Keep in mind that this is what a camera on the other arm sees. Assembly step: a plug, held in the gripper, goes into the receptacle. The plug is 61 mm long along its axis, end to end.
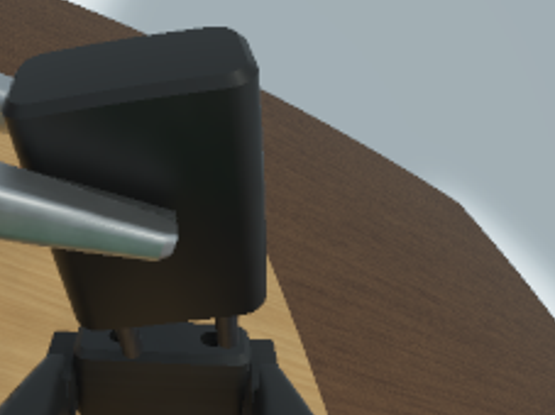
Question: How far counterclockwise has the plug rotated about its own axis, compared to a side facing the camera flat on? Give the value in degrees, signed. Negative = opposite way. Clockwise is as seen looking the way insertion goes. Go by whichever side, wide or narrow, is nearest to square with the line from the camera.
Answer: -5.4
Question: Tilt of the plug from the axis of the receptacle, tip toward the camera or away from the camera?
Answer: Away
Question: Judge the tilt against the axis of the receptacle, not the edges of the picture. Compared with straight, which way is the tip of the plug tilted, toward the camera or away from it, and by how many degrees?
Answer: Away from the camera, 13.1°
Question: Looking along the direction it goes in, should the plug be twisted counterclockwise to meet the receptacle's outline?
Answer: No.
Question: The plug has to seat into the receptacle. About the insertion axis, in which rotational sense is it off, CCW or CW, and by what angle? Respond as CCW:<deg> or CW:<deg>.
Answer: CCW:3.0
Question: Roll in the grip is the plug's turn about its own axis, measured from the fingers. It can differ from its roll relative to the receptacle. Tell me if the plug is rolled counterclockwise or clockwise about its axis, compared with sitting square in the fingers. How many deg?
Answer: Clockwise, 1.0 degrees
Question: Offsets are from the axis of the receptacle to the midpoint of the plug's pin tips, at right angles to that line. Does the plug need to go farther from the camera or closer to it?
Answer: Farther from the camera, by 5.4 mm.
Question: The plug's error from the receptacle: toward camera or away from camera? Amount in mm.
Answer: Toward camera, 5.4 mm.
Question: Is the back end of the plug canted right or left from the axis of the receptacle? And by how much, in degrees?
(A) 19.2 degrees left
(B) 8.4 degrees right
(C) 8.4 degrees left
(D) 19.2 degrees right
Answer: C
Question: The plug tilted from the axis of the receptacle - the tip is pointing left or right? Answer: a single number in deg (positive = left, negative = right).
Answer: -8.4
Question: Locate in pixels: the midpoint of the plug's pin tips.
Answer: [180, 346]
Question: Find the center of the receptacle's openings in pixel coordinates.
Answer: [166, 337]
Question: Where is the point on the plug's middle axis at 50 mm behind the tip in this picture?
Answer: [139, 128]
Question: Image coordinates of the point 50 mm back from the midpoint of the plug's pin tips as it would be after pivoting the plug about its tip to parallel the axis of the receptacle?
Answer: [191, 96]
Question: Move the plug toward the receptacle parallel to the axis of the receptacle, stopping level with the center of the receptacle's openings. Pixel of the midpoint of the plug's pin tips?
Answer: [179, 354]
